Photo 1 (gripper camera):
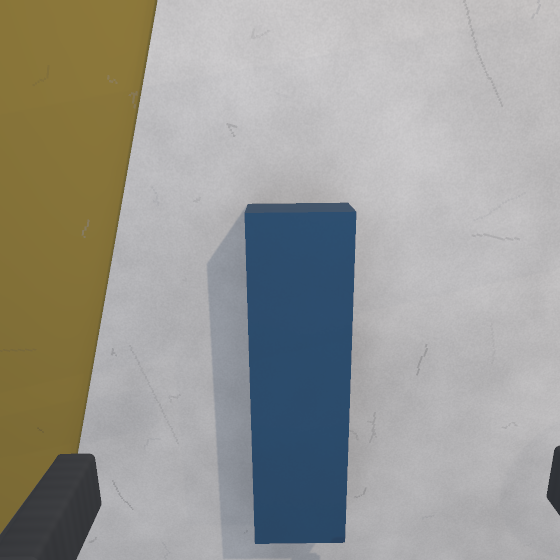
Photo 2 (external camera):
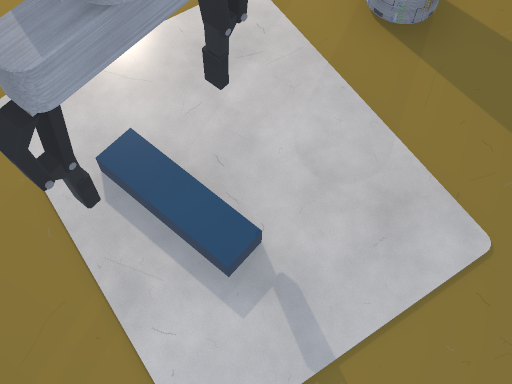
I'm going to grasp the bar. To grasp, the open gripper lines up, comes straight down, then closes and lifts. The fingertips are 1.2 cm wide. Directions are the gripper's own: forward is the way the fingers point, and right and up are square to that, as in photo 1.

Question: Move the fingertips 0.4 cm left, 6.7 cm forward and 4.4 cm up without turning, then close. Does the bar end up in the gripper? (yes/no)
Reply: yes

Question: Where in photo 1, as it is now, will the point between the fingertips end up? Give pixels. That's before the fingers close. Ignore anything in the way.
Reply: (296, 235)
